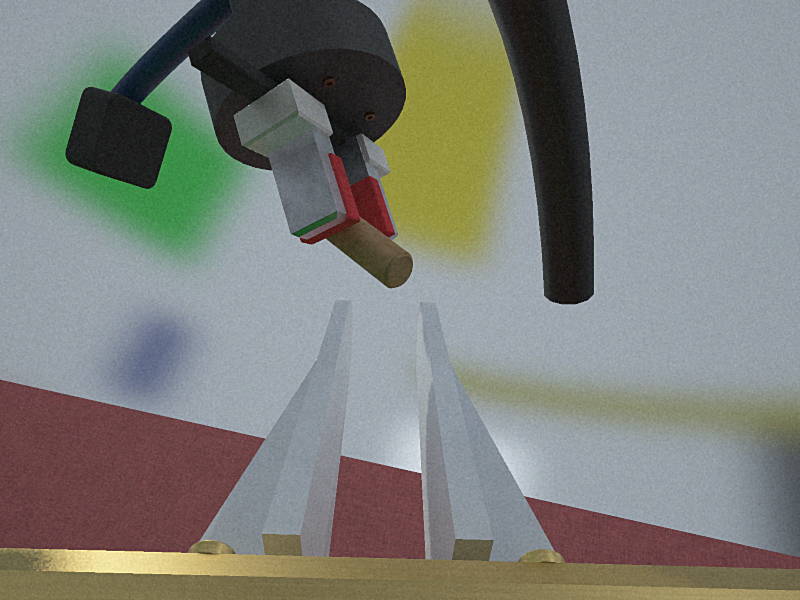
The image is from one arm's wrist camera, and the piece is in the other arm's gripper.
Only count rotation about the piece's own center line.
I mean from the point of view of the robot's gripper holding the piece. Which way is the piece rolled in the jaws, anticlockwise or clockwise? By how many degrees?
Anticlockwise, 16 degrees
